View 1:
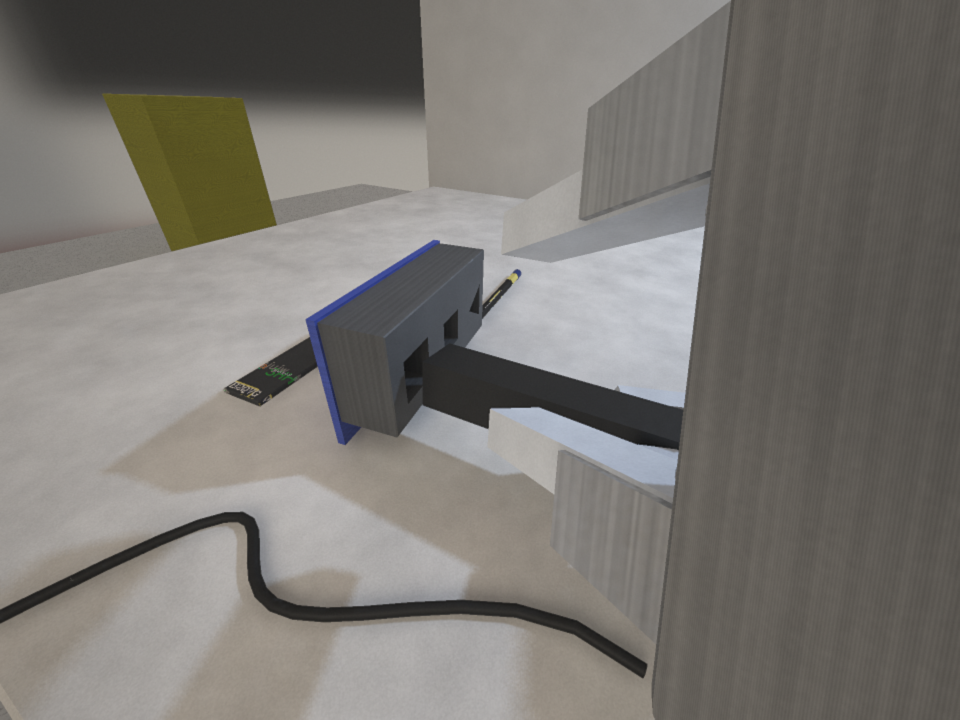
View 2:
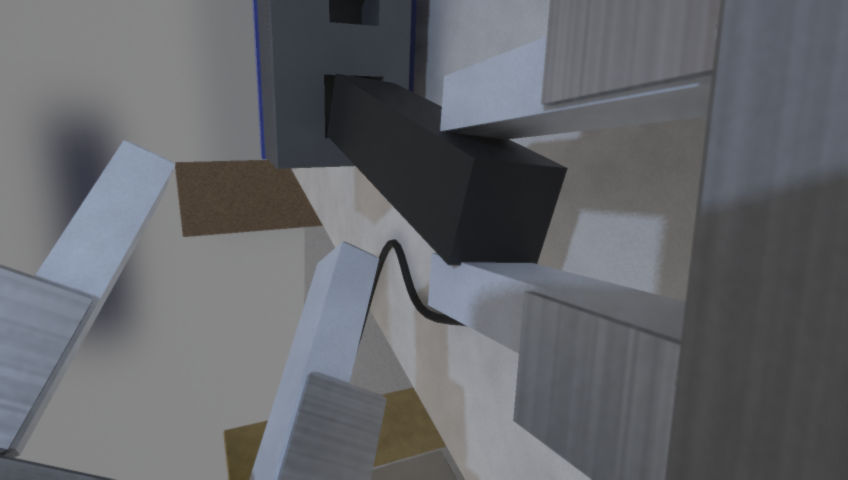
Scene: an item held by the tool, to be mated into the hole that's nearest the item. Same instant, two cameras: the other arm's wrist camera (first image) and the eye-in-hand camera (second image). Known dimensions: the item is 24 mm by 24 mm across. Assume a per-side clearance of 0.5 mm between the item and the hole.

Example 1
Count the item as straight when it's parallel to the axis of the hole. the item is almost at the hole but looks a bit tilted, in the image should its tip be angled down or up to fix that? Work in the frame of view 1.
its tip should be angled down.
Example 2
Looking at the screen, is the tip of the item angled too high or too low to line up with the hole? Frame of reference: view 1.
Too high
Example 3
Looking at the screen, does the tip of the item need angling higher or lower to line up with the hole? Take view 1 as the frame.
Lower
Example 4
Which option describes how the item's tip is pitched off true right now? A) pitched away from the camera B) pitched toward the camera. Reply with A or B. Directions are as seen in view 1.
A
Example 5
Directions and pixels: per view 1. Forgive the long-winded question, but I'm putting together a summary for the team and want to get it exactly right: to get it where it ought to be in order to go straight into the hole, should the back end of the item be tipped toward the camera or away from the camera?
Away
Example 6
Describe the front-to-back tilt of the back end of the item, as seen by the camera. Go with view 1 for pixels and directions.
Leaning toward the camera
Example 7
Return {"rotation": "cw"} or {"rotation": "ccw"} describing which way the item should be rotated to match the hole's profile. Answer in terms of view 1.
{"rotation": "ccw"}
